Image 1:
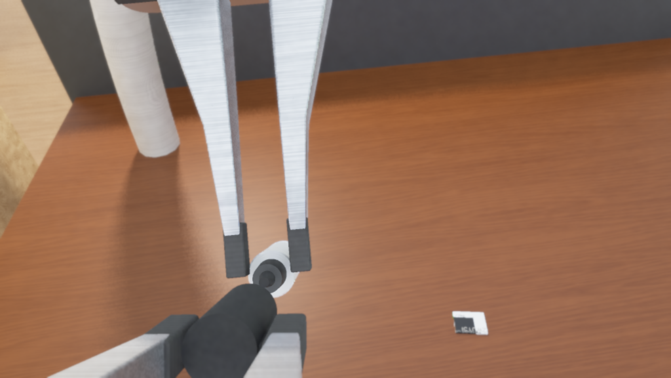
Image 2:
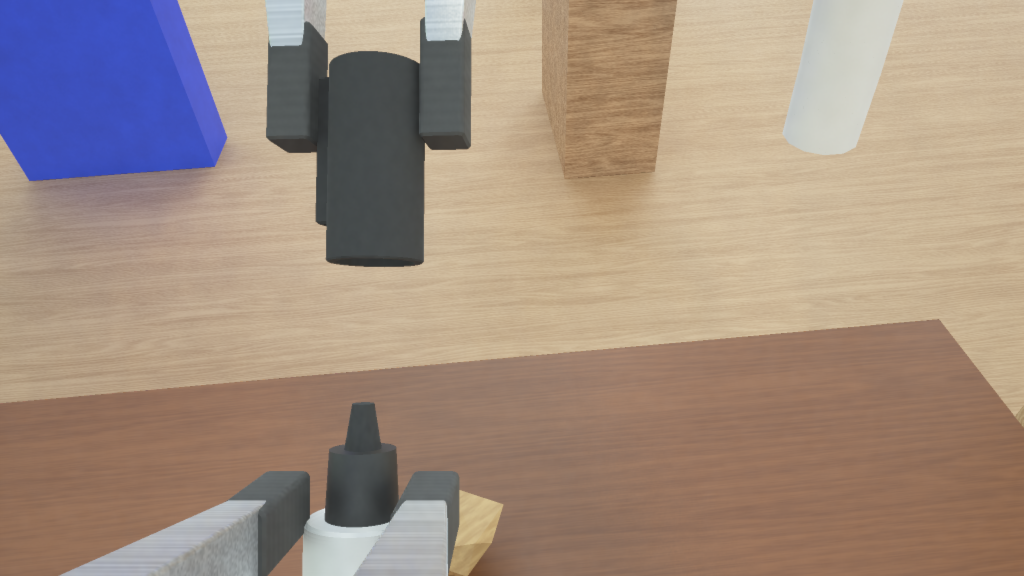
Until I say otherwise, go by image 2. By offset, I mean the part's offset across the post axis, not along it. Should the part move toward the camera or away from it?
toward

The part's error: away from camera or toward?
Away from the camera.

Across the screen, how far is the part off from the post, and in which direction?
2 mm to the right
